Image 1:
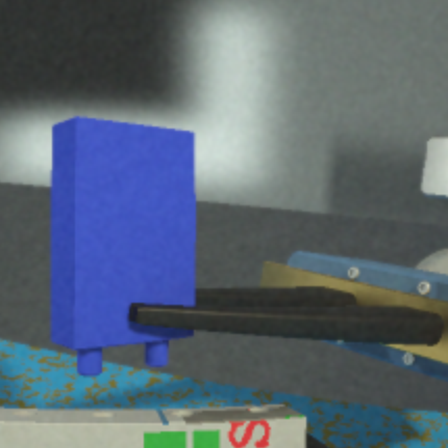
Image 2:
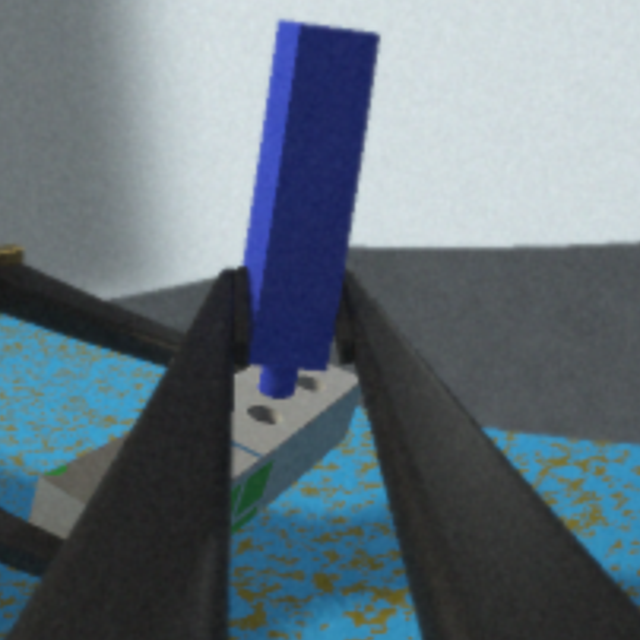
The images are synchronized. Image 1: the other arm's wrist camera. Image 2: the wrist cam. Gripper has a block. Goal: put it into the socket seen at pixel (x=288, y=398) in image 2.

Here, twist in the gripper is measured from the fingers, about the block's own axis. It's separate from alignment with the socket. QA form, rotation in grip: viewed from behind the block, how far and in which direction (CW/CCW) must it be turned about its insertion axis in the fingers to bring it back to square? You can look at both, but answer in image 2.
3° CW

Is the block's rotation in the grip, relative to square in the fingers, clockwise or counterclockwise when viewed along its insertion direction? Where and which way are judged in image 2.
Counterclockwise

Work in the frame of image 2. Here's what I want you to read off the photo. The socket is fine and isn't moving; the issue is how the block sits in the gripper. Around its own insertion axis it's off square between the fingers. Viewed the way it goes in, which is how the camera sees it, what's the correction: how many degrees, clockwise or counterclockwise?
3 degrees clockwise

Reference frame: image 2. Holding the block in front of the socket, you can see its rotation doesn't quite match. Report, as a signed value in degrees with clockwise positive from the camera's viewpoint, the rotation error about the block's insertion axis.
-31 degrees

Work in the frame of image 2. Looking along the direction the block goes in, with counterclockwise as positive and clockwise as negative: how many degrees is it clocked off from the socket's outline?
31°

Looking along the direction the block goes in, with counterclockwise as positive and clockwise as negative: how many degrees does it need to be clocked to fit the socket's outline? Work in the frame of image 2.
-31°

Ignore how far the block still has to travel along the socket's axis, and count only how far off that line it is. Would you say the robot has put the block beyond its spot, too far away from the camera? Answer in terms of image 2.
No

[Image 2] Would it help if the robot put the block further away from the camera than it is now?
Yes

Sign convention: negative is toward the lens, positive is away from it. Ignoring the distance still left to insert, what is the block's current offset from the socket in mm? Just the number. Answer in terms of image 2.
-14.9

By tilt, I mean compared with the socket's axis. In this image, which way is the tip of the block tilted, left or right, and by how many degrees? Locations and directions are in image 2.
Right, 7 degrees

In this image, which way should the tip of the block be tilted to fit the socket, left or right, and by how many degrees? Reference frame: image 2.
Left, 7 degrees

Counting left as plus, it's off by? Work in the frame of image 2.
4.8 mm

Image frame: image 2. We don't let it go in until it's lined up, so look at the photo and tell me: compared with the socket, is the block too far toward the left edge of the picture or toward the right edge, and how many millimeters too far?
Toward the left edge, 4.8 mm

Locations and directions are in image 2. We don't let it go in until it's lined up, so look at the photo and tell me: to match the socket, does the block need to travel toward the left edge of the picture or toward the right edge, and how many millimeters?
Toward the right edge, 4.8 mm

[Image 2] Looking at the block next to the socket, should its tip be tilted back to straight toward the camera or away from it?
Its tip should be tilted back away from the camera.

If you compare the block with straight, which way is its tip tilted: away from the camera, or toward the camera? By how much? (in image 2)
Toward the camera, 2 degrees
